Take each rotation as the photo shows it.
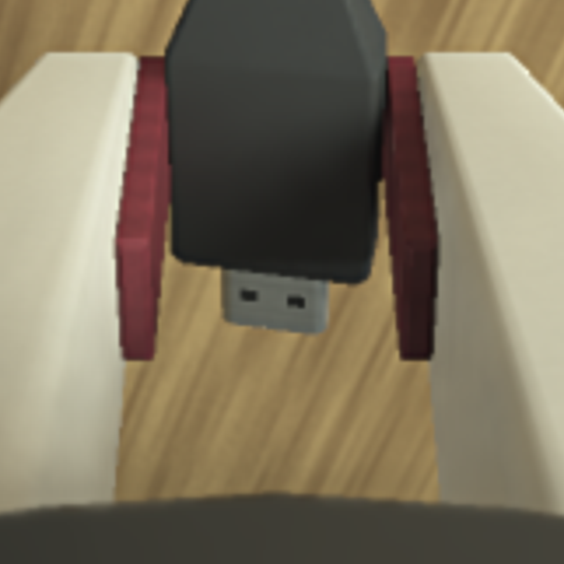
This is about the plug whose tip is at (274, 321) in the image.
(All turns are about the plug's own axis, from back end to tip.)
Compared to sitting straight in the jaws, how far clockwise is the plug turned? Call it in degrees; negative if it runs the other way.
10.4

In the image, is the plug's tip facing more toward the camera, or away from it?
Away
